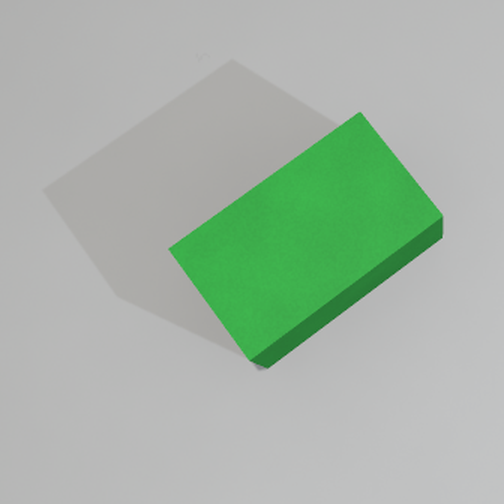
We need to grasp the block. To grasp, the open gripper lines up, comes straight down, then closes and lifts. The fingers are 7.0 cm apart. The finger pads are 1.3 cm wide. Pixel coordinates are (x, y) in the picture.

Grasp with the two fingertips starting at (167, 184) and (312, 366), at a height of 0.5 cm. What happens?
It's held firmly, and lifts cleanly.
